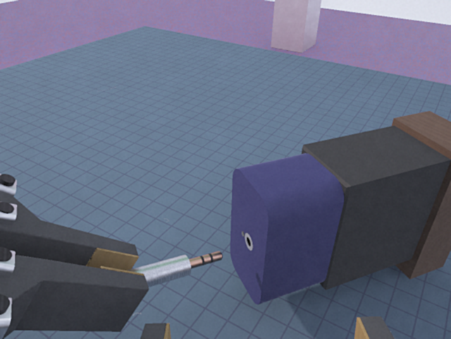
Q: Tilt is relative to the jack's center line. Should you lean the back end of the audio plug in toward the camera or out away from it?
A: away
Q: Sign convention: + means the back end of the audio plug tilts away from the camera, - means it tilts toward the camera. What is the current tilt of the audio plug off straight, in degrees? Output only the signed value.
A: -9.4
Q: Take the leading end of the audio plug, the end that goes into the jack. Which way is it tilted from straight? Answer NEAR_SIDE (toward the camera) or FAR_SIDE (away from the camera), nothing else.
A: FAR_SIDE
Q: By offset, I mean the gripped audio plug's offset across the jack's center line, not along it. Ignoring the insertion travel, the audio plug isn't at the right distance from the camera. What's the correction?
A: Bring it closer to the camera.
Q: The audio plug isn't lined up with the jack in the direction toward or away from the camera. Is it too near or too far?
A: Too far
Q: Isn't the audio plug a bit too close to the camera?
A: No
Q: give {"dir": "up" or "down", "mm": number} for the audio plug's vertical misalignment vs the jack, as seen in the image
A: {"dir": "down", "mm": 1.9}
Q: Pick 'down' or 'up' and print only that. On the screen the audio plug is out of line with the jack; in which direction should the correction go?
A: up
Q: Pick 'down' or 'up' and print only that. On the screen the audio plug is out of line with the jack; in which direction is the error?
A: down
